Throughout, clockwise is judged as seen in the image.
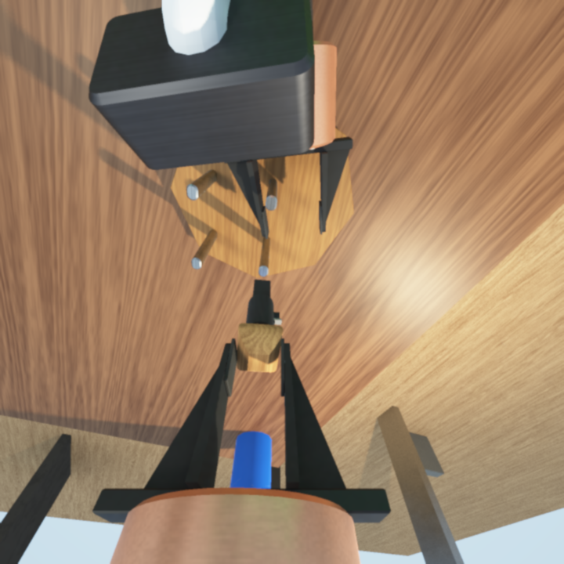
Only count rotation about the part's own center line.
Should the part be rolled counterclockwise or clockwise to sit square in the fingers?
Counterclockwise
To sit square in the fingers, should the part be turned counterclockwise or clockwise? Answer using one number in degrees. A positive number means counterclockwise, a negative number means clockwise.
7
